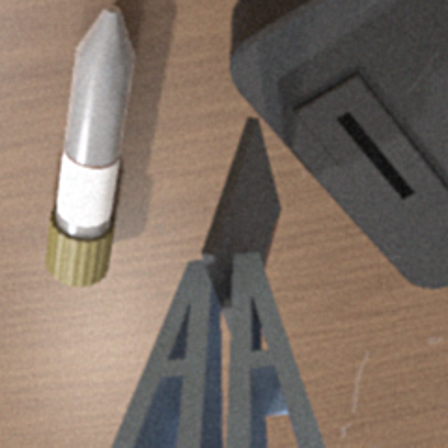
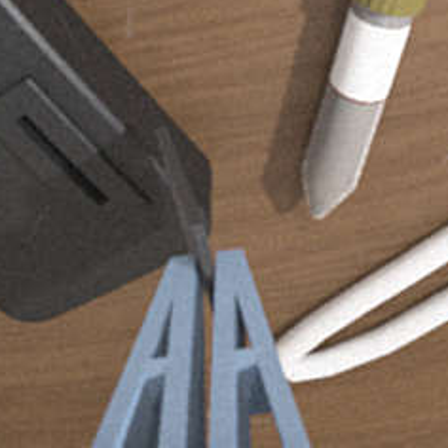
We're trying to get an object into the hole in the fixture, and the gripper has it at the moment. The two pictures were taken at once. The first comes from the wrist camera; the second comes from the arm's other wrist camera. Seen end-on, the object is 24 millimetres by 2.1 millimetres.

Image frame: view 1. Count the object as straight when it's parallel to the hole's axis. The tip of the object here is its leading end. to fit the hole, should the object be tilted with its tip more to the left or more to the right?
left

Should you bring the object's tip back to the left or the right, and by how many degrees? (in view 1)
The left, 14°

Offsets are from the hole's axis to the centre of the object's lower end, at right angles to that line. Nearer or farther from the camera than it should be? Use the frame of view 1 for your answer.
nearer

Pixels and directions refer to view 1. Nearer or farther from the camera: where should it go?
farther

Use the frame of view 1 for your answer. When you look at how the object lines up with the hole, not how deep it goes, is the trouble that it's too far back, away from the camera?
No

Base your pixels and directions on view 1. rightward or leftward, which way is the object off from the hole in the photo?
leftward

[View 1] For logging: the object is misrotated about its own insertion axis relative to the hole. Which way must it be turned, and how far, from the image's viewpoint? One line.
counterclockwise 25 degrees

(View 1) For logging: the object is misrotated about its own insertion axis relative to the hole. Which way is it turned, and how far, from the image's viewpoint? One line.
clockwise 25 degrees

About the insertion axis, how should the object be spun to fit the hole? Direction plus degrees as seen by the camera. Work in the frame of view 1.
CCW 25°

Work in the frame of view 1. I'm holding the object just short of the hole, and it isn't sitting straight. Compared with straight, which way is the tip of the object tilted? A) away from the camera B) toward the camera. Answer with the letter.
B

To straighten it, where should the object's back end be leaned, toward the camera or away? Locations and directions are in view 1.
It should be leaned toward the camera.
